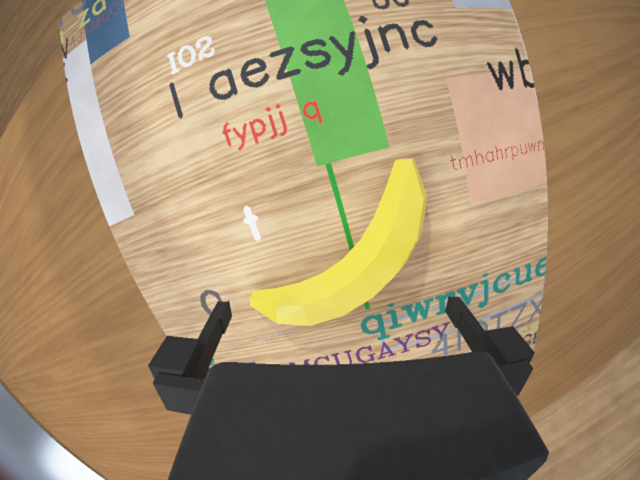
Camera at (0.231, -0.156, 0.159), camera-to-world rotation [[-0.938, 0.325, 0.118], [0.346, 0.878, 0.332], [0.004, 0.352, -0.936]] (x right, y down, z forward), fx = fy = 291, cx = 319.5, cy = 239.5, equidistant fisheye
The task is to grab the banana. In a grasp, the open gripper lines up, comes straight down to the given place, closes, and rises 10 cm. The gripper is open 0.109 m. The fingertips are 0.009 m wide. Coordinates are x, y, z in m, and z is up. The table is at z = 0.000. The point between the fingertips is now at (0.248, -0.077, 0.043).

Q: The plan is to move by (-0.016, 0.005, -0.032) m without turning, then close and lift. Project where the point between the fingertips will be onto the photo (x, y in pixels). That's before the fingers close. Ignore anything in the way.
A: (366, 275)

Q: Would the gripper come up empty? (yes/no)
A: no

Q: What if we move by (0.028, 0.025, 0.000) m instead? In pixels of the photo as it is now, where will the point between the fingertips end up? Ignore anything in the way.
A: (307, 358)

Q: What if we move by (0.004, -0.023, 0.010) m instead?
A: (315, 282)

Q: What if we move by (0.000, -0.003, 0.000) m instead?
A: (339, 304)
